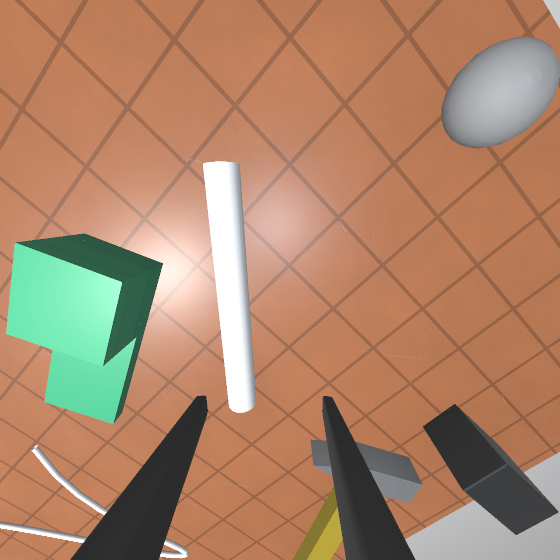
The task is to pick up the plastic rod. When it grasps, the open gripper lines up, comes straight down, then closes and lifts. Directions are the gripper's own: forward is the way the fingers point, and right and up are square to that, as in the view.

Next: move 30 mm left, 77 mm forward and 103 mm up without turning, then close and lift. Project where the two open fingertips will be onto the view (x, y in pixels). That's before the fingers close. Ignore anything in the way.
(181, 178) and (262, 177)

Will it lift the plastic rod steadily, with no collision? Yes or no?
Yes
